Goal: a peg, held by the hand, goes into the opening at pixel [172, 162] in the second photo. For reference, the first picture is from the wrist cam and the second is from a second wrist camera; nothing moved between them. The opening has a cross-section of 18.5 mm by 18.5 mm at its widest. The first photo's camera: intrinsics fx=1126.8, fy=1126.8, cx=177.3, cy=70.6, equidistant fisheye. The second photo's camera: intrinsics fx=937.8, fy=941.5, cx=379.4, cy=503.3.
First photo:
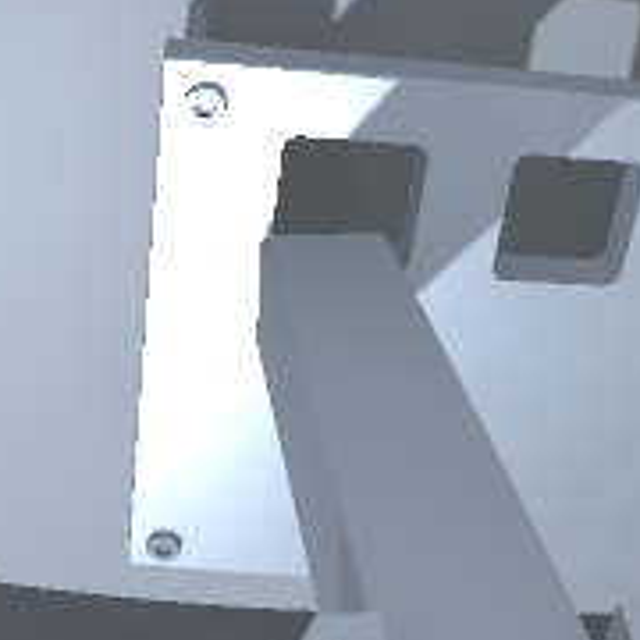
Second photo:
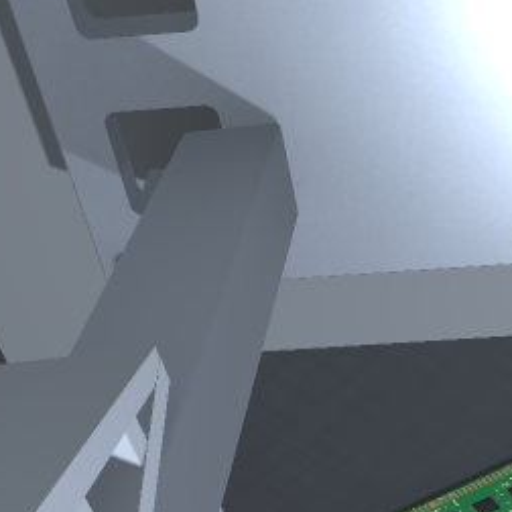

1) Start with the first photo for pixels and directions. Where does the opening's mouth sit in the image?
[347, 206]

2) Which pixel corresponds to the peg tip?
[319, 288]

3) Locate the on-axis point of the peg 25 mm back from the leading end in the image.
[357, 392]

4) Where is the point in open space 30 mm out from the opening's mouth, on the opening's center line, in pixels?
[371, 338]

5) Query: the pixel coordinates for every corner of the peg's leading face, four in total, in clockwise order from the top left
[265, 238], [379, 235], [370, 334], [260, 338]

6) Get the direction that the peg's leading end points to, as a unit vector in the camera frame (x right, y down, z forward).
[-0.06, -0.29, 0.96]

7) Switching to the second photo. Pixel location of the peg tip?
[242, 174]

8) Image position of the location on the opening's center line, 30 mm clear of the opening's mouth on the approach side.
[145, 271]

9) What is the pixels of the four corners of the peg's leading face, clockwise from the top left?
[188, 135], [276, 125], [294, 211], [211, 220]

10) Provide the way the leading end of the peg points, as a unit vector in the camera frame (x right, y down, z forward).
[0.06, -0.69, 0.72]

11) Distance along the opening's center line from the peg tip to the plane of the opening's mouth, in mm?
1.3 mm

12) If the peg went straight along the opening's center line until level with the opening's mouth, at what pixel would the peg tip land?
[243, 170]

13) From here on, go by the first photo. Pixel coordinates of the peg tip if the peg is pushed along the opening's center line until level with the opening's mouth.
[318, 282]

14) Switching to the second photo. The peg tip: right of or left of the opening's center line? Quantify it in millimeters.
11.4 mm right

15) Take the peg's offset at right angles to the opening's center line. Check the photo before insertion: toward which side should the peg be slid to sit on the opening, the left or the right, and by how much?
The left, 11.4 mm

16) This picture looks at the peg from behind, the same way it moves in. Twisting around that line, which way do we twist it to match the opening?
Clockwise.

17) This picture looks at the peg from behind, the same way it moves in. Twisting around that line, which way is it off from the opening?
Counterclockwise.

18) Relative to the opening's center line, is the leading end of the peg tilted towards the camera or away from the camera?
away

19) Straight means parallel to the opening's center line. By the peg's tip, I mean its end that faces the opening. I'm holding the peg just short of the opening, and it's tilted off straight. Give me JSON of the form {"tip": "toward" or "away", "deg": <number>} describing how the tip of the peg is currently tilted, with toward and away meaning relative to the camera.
{"tip": "away", "deg": 4}

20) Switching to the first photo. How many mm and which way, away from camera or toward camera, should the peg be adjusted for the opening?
10.5 mm toward the camera.

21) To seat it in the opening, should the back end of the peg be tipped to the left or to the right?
left

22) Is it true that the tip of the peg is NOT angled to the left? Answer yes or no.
no
